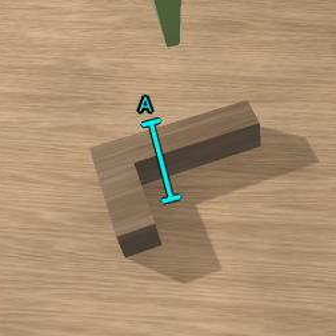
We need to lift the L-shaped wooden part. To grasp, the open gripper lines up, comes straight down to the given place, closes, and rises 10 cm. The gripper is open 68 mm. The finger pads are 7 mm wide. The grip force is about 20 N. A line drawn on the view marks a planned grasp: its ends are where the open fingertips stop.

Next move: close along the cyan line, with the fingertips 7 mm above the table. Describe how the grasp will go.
It's held firmly, and lifts cleanly.
